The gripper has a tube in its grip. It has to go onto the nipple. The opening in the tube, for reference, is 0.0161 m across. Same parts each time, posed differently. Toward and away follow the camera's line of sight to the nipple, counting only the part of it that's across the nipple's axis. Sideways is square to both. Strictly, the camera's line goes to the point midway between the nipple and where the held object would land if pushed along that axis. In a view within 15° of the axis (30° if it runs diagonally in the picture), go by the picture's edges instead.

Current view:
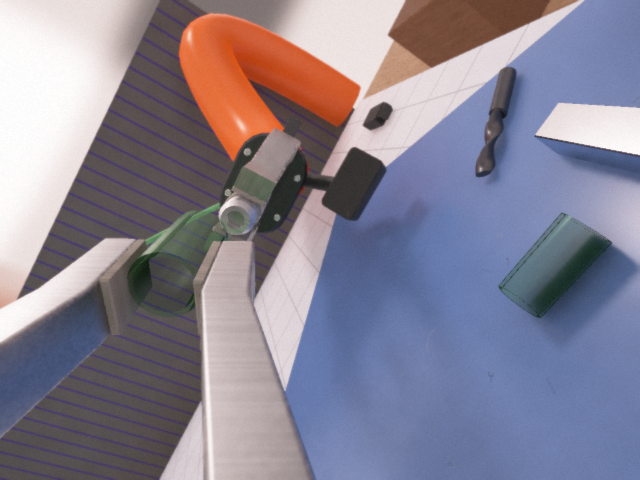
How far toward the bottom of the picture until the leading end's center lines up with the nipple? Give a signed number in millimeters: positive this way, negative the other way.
0.1
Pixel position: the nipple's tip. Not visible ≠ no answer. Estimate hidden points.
[235, 219]

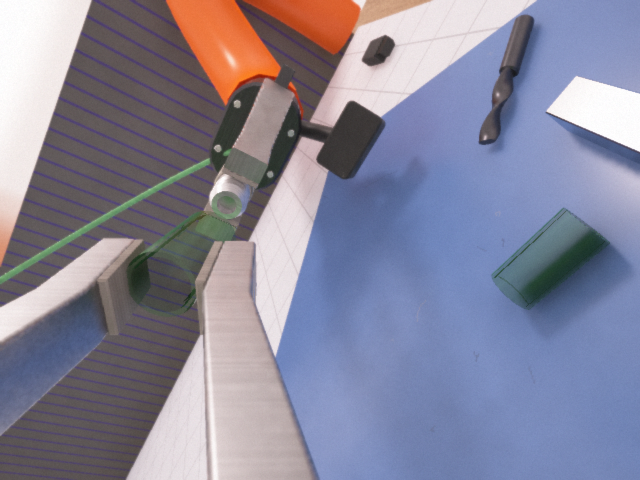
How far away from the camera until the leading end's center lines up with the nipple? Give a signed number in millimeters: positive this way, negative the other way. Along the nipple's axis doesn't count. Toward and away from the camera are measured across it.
-3.0
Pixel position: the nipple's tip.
[226, 205]

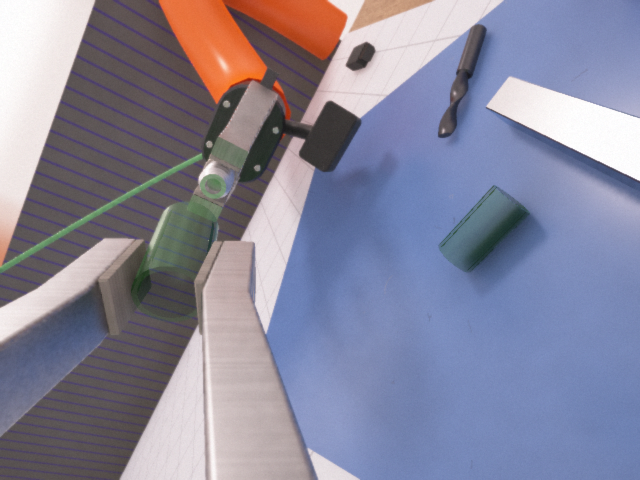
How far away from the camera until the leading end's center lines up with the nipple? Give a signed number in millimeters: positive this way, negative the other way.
3.5
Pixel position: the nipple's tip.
[213, 186]

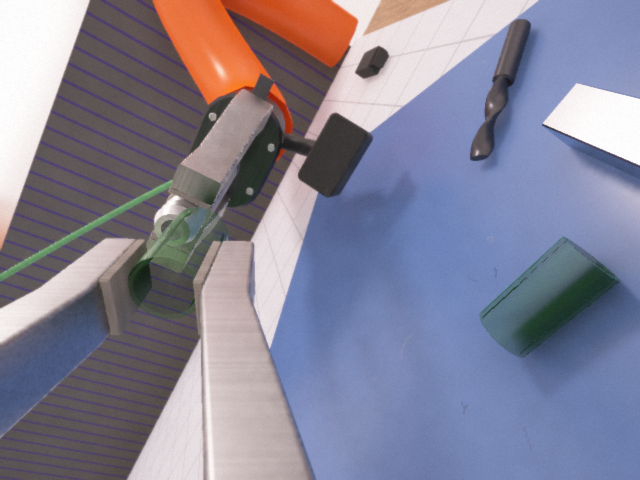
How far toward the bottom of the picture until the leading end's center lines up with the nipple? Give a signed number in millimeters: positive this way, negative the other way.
0.2
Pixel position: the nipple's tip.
[172, 230]

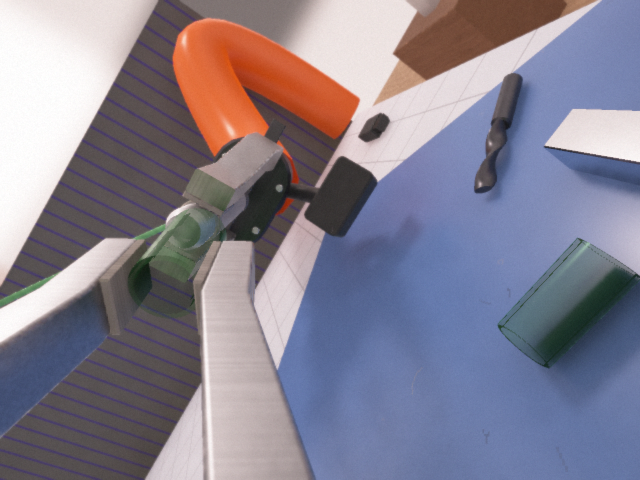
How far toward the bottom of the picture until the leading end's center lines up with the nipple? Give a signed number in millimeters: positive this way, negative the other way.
-0.5
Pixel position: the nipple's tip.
[183, 231]

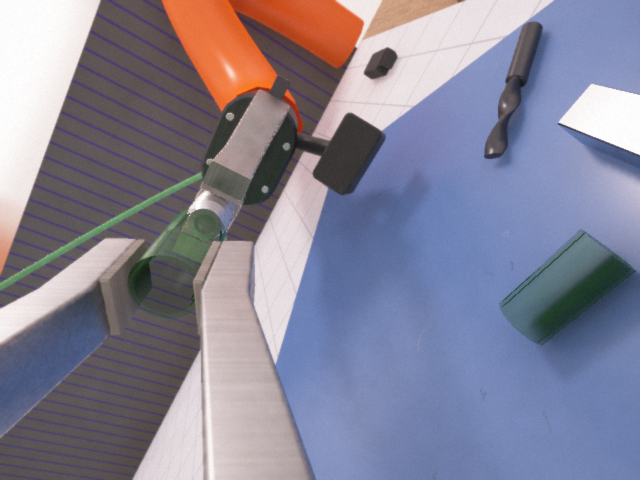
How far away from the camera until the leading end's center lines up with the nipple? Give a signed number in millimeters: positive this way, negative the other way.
0.0
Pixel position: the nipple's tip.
[204, 224]

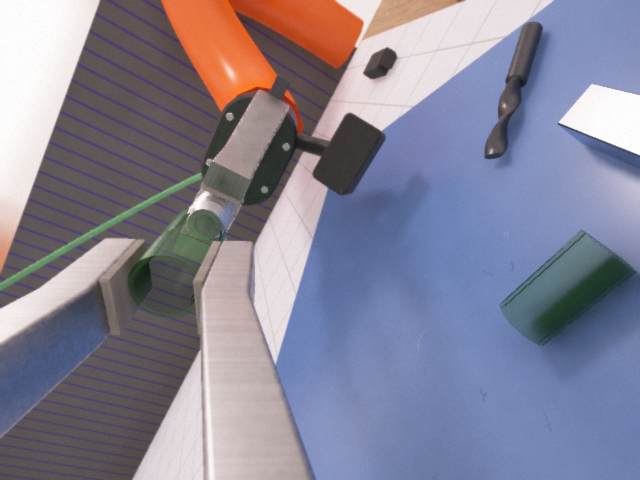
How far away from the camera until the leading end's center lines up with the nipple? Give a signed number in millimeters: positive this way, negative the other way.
0.1
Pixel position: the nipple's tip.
[204, 224]

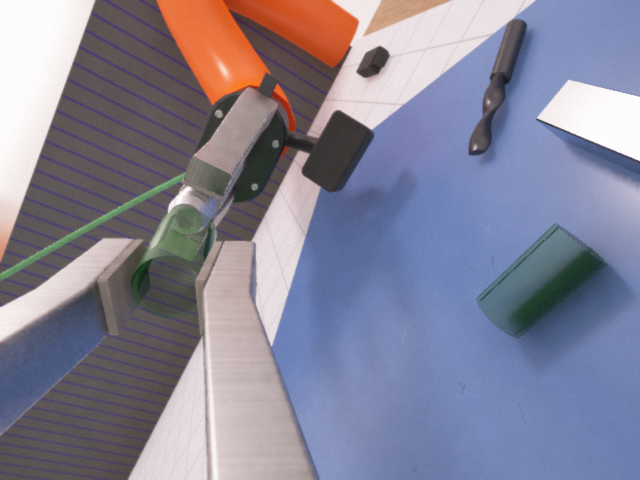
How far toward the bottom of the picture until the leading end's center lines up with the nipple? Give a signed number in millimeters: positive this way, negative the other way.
-1.0
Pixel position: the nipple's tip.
[185, 219]
